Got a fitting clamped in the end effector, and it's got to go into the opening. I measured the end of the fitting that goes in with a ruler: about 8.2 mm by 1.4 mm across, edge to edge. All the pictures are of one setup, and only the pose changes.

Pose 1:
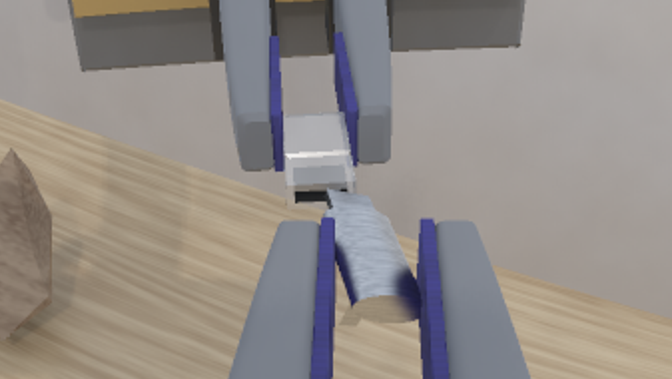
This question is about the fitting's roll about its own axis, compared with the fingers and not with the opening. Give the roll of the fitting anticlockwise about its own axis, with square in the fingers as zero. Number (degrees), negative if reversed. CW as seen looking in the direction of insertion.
-22
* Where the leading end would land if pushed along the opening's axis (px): (346, 192)
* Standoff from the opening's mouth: 0.7 mm

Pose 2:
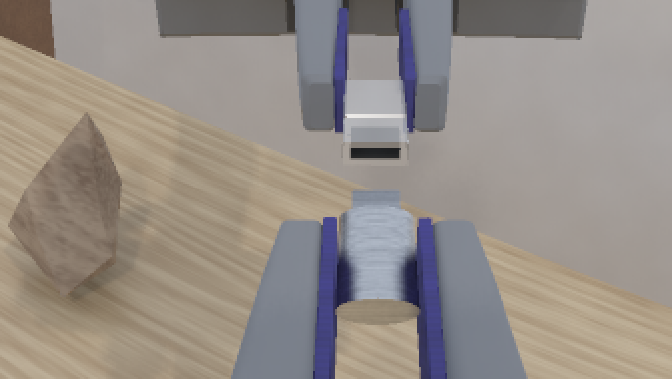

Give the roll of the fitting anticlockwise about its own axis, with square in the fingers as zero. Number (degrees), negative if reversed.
0
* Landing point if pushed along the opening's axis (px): (375, 153)
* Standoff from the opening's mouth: 12.0 mm

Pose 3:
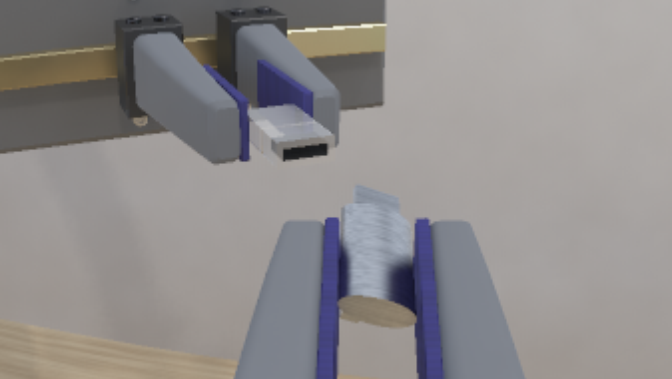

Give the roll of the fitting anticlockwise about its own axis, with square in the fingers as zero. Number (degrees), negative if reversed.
-22
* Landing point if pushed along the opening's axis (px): (331, 156)
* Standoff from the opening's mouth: 19.6 mm

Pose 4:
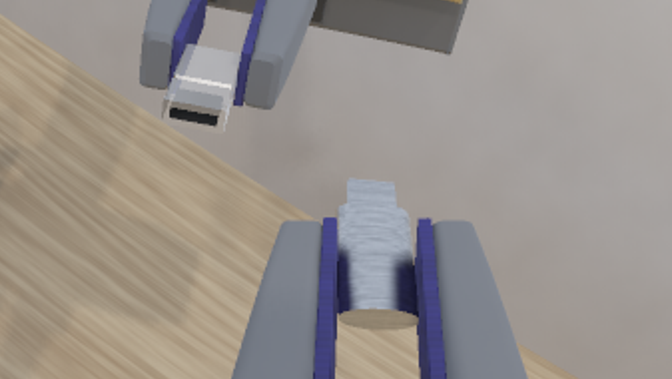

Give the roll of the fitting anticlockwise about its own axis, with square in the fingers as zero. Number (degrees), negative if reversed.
-10
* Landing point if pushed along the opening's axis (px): (370, 131)
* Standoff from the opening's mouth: 16.0 mm

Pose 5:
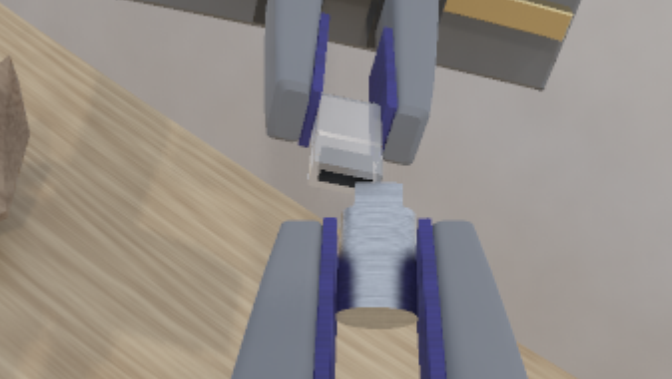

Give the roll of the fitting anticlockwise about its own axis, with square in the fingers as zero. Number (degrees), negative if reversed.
0
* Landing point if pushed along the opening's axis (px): (379, 184)
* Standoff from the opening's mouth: 0.3 mm

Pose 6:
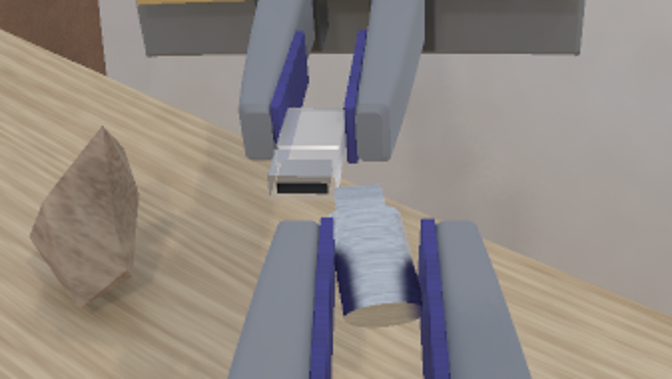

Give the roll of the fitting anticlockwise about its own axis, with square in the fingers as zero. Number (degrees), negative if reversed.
-3
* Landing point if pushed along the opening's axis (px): (358, 181)
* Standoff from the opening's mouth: 2.2 mm

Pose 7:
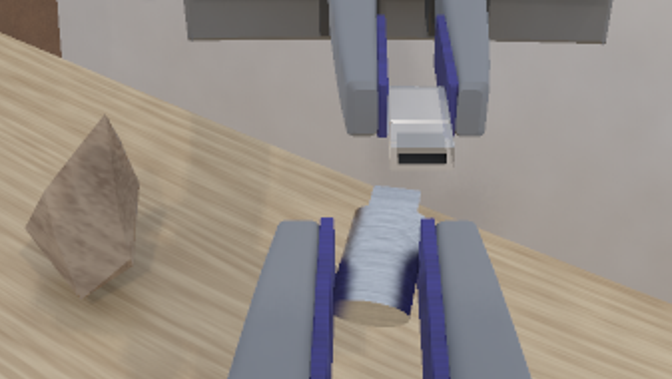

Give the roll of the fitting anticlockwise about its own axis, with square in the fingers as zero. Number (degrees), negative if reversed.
0
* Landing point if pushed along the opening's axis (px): (395, 145)
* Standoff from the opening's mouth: 13.6 mm

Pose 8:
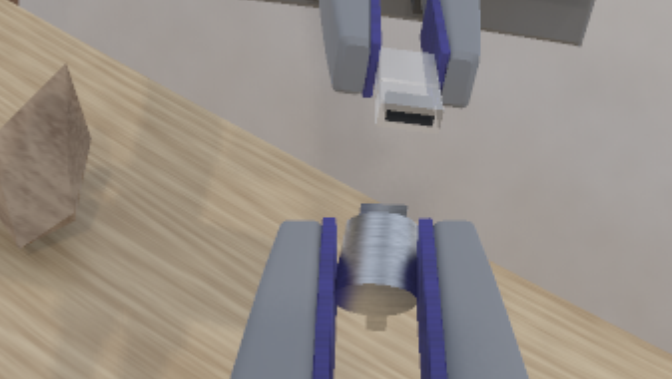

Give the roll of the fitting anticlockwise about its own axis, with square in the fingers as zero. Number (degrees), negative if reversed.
0
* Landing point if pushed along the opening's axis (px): (382, 147)
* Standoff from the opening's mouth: 18.5 mm
